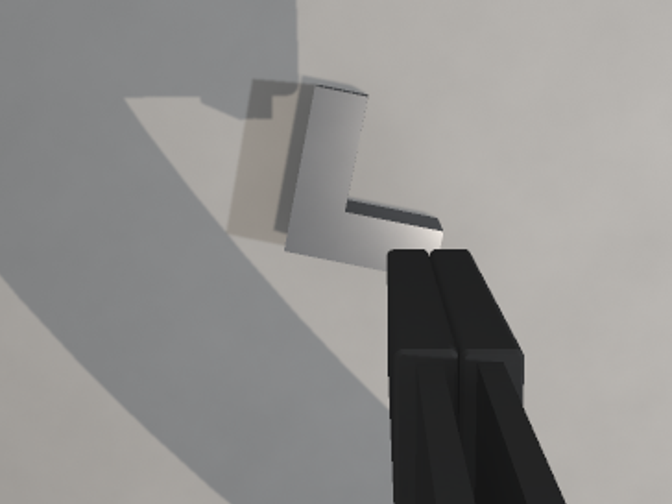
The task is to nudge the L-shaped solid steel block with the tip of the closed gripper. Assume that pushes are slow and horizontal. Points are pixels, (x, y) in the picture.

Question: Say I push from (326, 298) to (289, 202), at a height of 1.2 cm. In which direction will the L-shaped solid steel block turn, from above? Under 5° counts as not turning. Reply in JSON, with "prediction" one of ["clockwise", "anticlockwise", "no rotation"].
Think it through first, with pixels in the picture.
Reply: In the picture, it goes mostly up.
The center of mass is at (350, 196).
The push's line passes left of the center of mass.
Pushing up, left of the center of mass, turns it clockwise.
Answer: {"prediction": "clockwise"}
